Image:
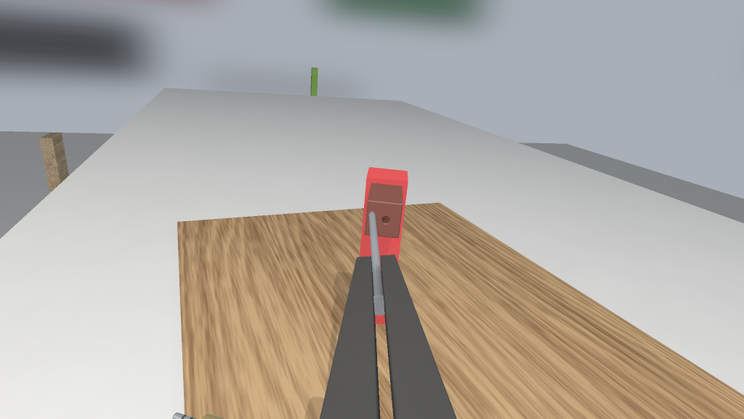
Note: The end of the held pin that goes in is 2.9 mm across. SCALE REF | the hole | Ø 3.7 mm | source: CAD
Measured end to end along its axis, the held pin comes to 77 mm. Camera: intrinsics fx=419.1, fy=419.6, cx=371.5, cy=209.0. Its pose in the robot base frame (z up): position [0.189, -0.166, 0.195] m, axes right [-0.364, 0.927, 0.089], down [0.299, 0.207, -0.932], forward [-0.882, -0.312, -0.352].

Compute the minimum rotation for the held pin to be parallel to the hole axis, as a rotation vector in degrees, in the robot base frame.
[0, 0, -5]
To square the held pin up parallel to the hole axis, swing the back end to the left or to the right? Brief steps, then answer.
Tip at (371, 211)
50 mm back along its center line: (375, 262)
If it were straight, that would be at (363, 261)
The difference has a component of 12.5 px to the right
At about 2.82 px/mm, that's 12.5 / 2.82 = 4.4 mm
Its back end leans asin(4.4 / 50) = 5° that way, so its tip points to the left
Final answer: Left
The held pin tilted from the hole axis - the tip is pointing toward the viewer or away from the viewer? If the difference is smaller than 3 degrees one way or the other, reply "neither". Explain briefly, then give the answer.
Tip at (371, 211)
50 mm back along its center line: (375, 262)
If it were straight, that would be at (363, 261)
The difference has a component of 0.3 px away from the viewer
At about 2.51 px/mm, that's 0.3 / 2.51 = 0.1 mm
Its back end leans asin(0.1 / 50) = 0° that way
Final answer: neither
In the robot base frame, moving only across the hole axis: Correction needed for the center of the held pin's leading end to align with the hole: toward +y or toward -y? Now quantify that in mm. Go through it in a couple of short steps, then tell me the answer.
Move to the right ≈ 7.1 mm, along [-0.31, 0.95, -0.01]
Move away from the viewer ≈ 5.0 mm, along [0.00, -0.01, -1.00]
y: 7.1 × 0.95 + 5.0 × -0.01 = 6.7 mm
Final answer: +y, 6.7 mm
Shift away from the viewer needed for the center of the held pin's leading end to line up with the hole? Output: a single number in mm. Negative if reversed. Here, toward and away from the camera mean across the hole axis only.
5.0
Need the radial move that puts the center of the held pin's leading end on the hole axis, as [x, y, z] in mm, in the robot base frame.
[-2.2, 6.7, -5.1]
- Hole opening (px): (385, 220)
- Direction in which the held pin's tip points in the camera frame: [-0.03, -0.36, 0.93]
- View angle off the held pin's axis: 21 degrees
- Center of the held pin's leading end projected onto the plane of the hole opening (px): (372, 208)
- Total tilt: 5 degrees
